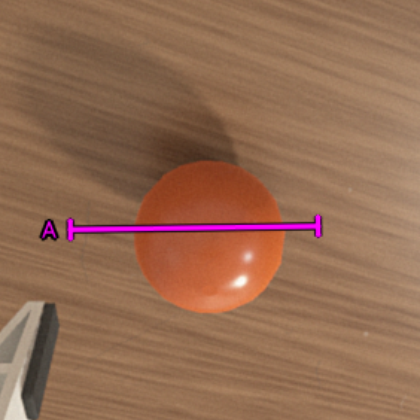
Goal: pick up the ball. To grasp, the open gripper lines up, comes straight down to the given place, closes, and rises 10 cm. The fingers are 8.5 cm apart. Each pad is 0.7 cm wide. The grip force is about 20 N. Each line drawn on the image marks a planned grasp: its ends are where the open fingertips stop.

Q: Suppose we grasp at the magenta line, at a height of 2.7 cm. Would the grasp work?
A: Yes
